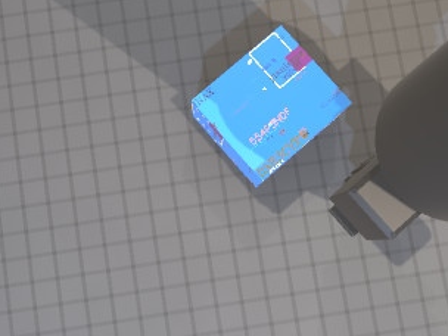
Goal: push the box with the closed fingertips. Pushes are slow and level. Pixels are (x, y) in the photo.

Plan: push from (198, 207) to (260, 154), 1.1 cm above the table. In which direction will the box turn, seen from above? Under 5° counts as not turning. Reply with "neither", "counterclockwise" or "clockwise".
counterclockwise
